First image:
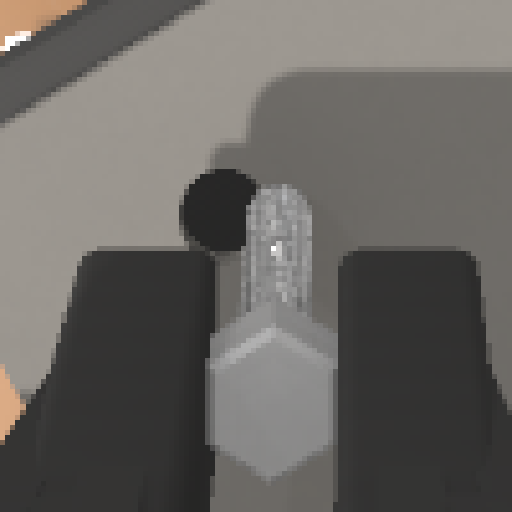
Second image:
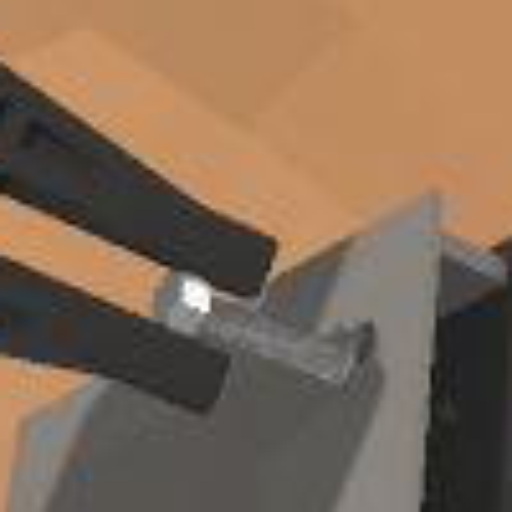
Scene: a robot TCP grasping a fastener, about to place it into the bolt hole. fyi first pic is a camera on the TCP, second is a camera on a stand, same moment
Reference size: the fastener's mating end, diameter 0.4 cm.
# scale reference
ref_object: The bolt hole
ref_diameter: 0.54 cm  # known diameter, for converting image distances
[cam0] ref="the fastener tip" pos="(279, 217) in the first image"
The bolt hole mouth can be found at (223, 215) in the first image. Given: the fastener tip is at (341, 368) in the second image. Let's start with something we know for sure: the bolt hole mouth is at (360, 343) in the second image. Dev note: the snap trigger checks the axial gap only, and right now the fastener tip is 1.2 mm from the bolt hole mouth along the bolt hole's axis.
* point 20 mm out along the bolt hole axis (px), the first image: (195, 357)
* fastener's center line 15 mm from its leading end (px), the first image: (275, 327)
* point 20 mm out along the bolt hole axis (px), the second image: (218, 278)
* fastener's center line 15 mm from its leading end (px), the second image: (232, 323)
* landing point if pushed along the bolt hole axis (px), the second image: (350, 372)
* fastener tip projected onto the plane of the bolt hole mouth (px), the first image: (280, 209)
